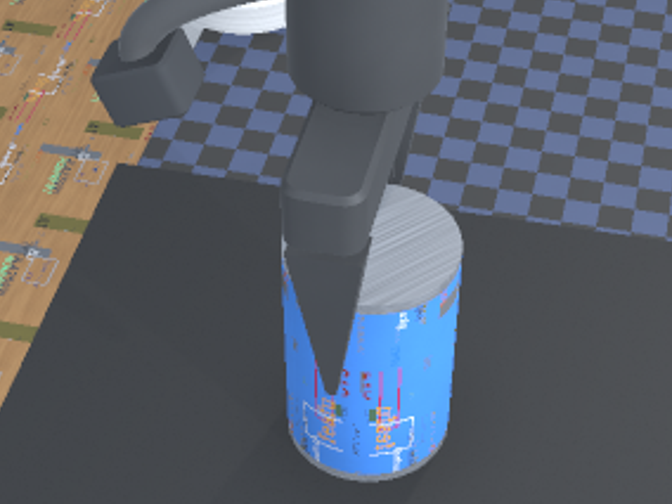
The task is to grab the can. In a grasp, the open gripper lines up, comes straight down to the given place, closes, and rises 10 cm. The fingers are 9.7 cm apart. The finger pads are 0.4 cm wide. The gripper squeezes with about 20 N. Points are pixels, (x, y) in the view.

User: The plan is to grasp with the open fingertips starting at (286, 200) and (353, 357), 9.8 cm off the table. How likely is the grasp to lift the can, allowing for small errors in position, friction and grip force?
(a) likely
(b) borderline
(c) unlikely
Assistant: b
